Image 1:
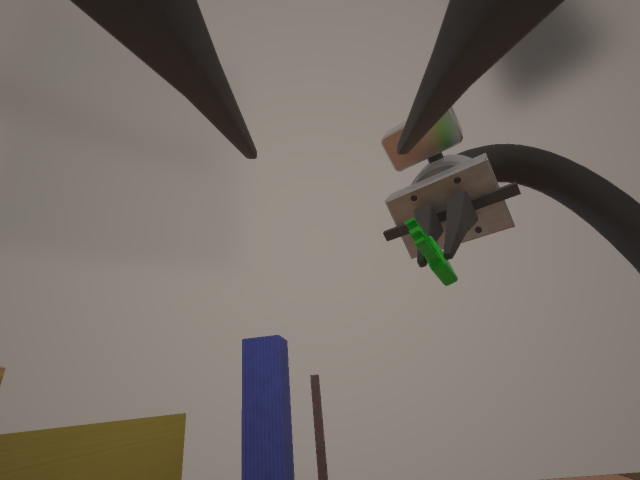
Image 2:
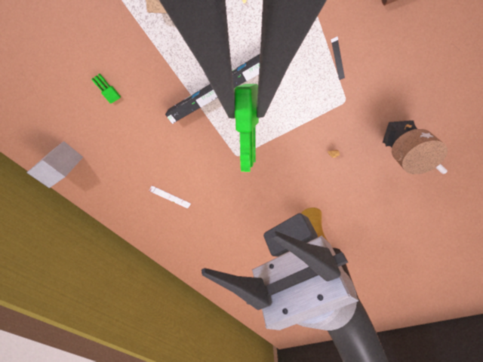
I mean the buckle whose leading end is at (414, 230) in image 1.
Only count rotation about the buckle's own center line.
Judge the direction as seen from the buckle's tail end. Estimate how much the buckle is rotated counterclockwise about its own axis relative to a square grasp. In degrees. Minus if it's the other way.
-13
